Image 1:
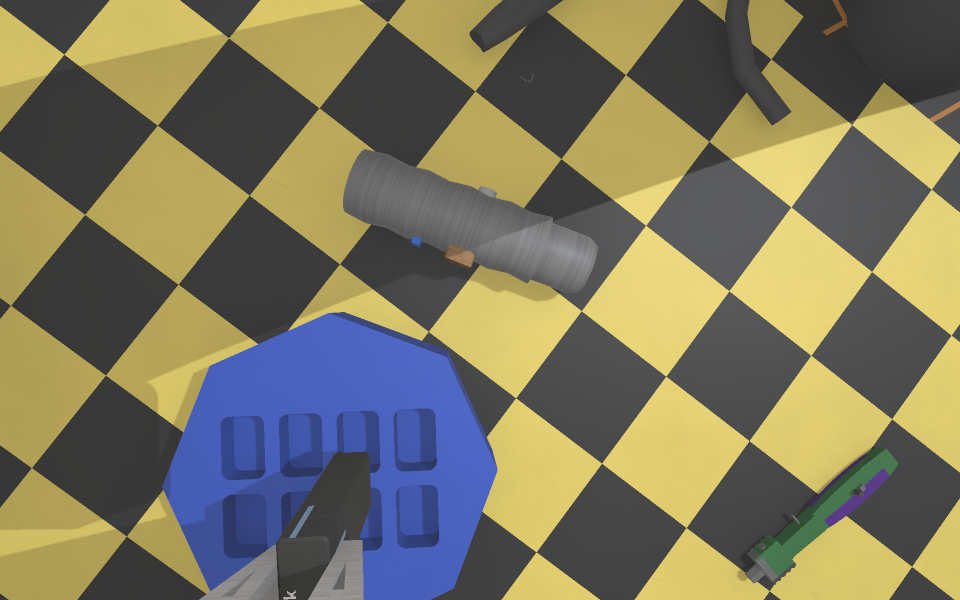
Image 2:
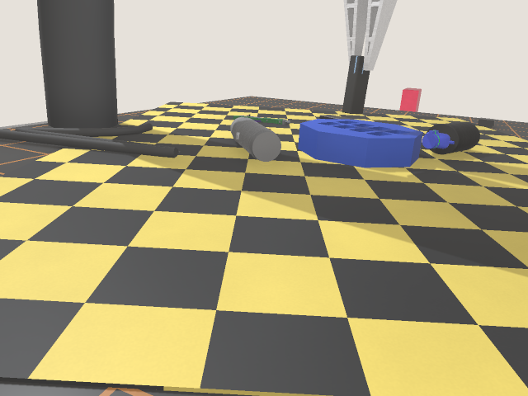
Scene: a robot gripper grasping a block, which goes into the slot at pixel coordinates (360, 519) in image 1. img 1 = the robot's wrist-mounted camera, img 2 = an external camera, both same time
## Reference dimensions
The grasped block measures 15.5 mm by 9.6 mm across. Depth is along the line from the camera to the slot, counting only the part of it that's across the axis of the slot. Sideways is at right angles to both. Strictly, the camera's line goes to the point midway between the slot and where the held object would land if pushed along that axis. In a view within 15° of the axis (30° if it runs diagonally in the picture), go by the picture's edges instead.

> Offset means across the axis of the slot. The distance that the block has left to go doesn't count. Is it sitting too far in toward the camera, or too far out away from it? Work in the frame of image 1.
Too far in toward the camera
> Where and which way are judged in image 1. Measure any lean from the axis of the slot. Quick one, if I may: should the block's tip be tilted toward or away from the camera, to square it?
Away
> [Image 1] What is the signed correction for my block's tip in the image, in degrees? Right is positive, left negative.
2°
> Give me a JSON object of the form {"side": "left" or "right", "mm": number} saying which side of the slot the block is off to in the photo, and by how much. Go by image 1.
{"side": "left", "mm": 7.0}
